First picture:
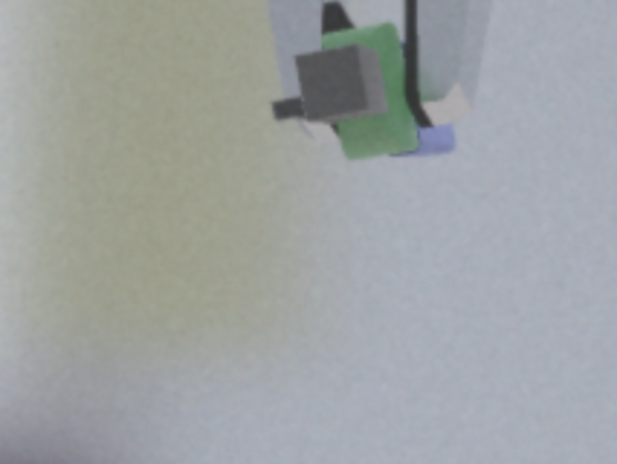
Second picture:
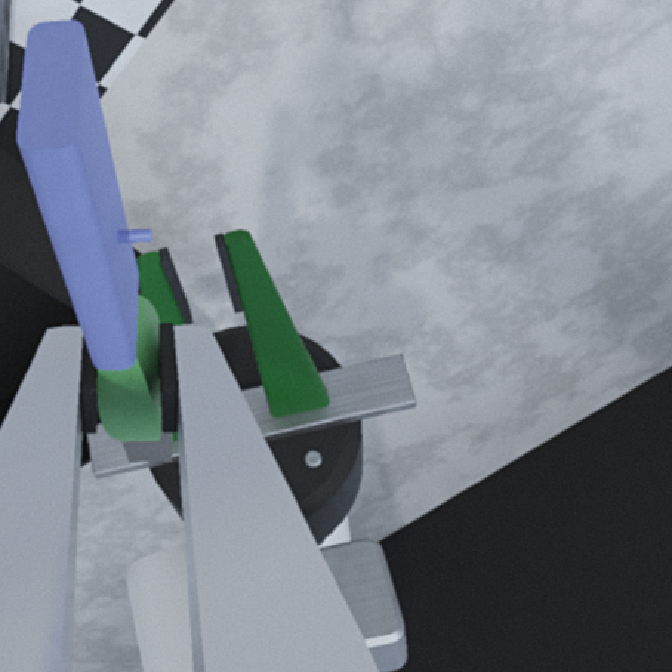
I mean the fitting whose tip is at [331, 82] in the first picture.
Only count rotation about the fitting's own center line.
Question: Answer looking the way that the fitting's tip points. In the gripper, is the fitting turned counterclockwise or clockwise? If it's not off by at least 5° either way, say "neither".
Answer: neither
